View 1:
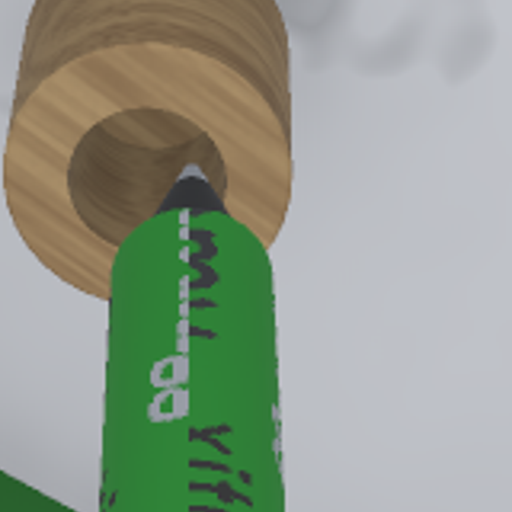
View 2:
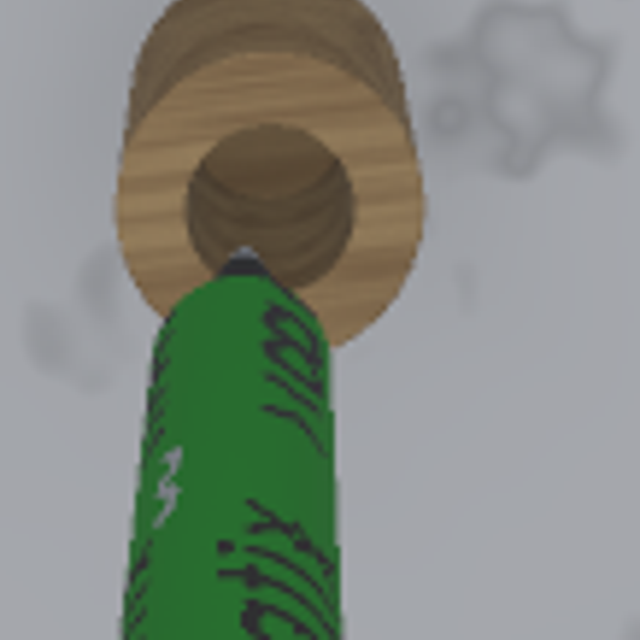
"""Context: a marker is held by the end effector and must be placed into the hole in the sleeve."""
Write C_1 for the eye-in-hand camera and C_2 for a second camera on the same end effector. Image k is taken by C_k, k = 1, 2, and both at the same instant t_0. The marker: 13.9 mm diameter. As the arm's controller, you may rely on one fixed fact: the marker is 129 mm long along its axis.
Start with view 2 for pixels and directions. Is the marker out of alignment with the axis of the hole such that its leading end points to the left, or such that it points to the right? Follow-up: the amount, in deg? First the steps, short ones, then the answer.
Leading end at (245, 254)
50 mm back along its center line: (233, 576)
If it were straight, that would be at (245, 566)
The difference has a component of 11.7 px to the left
At about 15.32 px/mm, that's 11.7 / 15.32 = 0.8 mm
Its tail end leans asin(0.8 / 50) = 1° that way, so its leading end points to the right
Answer: 1° right

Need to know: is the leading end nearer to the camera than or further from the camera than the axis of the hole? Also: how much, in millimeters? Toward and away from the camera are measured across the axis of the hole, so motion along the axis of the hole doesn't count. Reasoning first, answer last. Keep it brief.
View 2: leading end at (245, 254), hole at (270, 209)
View 1: leading end at (192, 171), hole at (147, 181)
Let g be the gap along the axis, d the offset away from view 2's camera, and s the offset to the right in view 2
s ≈ -2.2 mm
In view 2 it looks 3.5 mm out along the axis: 0.36 g + 0.93 d + 0.01 s = 3.5
In view 1 it looks -1.3 mm out along the axis: 0.45 g - 0.69 d - 0.56 s = -1.3
Solving: g = 0.1 mm, d = 3.7 mm
Answer: 3.7 mm further
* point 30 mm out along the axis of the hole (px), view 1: (134, 349)
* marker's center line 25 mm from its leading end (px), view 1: (192, 308)
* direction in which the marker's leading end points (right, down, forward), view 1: [0.00, -0.62, 0.78]
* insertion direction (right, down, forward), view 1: [0.02, -0.62, 0.78]
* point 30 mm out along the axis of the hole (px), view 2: (274, 368)
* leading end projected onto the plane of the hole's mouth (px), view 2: (245, 253)
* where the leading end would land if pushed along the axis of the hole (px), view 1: (192, 170)

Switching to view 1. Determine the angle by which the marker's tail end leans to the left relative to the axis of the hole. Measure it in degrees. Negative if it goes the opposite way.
-1

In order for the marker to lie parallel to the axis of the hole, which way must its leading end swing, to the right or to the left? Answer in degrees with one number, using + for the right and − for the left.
1
